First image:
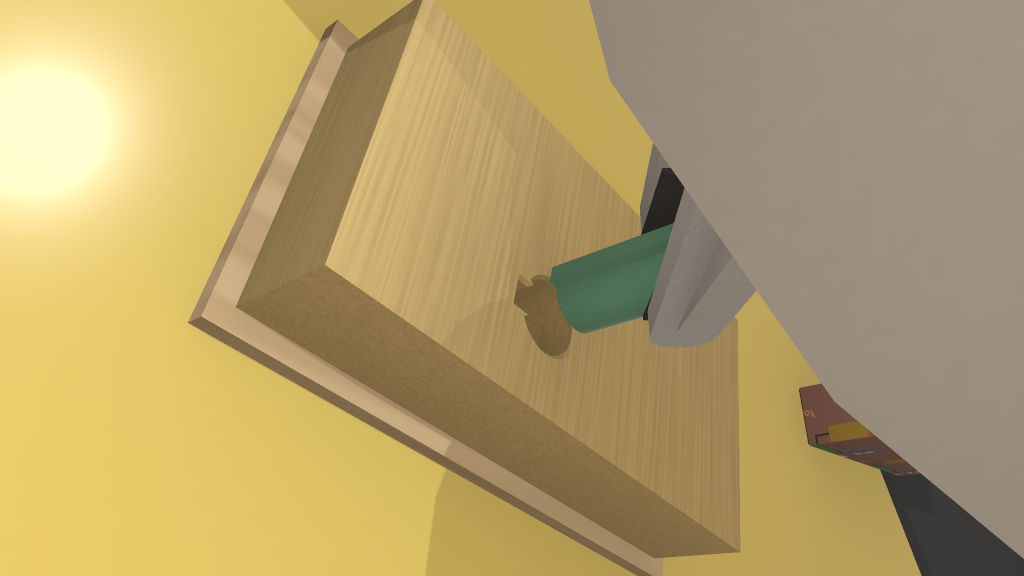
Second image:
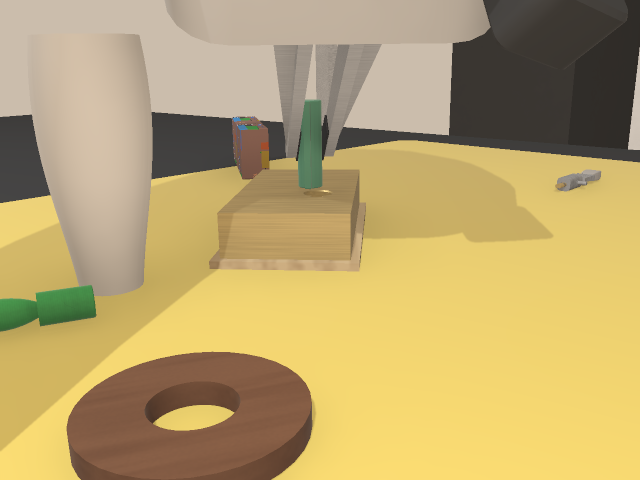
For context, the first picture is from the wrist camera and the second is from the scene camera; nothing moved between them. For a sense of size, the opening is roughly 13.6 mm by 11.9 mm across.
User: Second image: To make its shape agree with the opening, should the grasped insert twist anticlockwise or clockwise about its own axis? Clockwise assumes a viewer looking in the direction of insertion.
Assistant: anticlockwise
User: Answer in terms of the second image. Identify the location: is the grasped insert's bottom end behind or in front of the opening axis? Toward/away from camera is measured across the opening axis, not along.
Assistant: behind
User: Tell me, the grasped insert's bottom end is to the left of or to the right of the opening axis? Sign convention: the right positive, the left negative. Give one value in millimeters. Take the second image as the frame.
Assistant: -3.3
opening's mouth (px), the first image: (551, 316)
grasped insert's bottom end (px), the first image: (576, 300)
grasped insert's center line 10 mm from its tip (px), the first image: (632, 282)
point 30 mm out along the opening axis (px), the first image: (736, 257)
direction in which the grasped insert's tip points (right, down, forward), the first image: [-0.76, 0.27, 0.60]
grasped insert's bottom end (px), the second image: (310, 186)
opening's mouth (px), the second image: (318, 193)
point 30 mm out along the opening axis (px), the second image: (317, 122)
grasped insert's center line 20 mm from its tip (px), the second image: (309, 140)
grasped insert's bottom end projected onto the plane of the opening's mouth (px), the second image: (310, 191)
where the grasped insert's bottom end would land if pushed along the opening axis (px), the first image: (563, 304)
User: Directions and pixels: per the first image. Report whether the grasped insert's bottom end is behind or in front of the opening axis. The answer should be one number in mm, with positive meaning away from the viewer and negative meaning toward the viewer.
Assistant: 4.2
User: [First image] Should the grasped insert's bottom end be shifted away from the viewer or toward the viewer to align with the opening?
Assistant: toward
